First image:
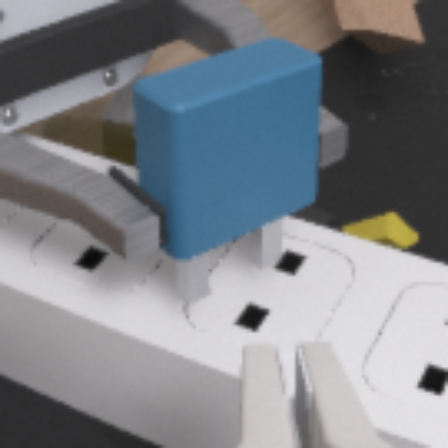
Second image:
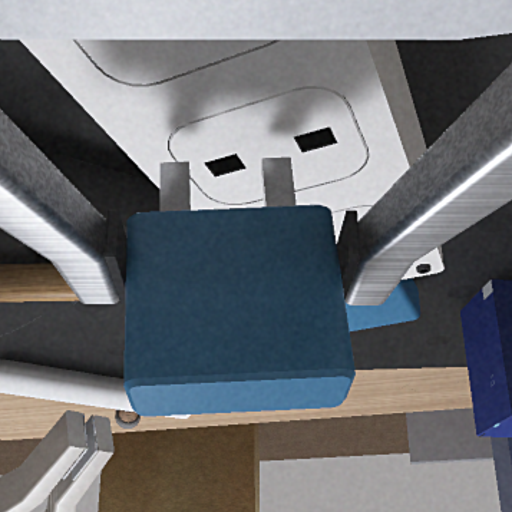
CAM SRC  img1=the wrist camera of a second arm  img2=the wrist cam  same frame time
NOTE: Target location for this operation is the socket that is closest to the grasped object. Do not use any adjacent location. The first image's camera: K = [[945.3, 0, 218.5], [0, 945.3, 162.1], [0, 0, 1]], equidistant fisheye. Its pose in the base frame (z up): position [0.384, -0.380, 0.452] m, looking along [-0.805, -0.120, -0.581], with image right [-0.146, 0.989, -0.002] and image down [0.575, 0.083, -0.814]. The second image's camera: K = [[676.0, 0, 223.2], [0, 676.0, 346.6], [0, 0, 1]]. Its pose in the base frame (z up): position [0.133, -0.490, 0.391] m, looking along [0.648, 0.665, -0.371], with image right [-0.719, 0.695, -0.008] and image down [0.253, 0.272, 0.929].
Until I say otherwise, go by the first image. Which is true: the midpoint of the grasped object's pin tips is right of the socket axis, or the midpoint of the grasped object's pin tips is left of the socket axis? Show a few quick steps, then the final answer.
Tip at (230, 280), socket at (271, 289)
Gap along the axis ≈ 5.9 mm
Pushed straight in, it lands at (230, 298)
Its miss has a component of 40.9 px left
Scale that way ≈ 4.09 px/mm
Offset = 40.9 / 4.09 = 10.0 mm
Answer: Left

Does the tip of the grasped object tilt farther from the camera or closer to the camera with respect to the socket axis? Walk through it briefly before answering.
If it were straight, the grasped object would be seen about 47° from end-on
It's seen about 53° from end-on
Its back end leans 53 - 47 = 6° farther from the camera, so its tip points closer to the camera
Answer: Closer

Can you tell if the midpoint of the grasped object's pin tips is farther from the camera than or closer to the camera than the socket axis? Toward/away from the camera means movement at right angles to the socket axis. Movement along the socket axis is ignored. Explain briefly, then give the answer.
The first image: tip at (230, 280), socket at (271, 289)
The second image: tip at (225, 164), socket at (269, 153)
Let g be the gap along the axis, d the offset away from the first image's camera, and s the offset to the right in the first image
s ≈ -10.0 mm
In the first image it looks 1.7 mm out along the axis: 0.73 g + 0.68 d + 0.02 s = 1.7
In the second image it looks 2.0 mm out along the axis: 0.79 g - 0.44 d + 0.43 s = 2.0
Solving: g = 6.0 mm, d = -3.6 mm
Answer: Closer

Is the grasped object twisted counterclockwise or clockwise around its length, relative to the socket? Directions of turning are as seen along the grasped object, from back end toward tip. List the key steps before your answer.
Across its tip, its midline runs from (183, 302) to (275, 258)
Matched to the socket, that would run from (202, 313) to (256, 249)
So it's rolled about 24° clockwise
Answer: Clockwise
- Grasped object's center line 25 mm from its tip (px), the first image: (230, 190)
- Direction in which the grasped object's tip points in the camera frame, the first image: [0.01, 0.87, 0.50]
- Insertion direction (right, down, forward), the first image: [0.00, 0.81, 0.58]
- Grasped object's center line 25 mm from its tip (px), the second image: (231, 259)
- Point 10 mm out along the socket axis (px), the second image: (269, 190)
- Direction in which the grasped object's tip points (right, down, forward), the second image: [-0.05, -0.89, 0.45]
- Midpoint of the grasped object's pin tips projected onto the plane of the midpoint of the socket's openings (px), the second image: (225, 142)

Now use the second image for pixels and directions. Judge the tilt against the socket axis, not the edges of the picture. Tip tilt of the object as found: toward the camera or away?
As found, the tip is tilted 5° away from the camera.

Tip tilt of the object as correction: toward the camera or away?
As correction, the tip should be tilted 5° toward the camera.
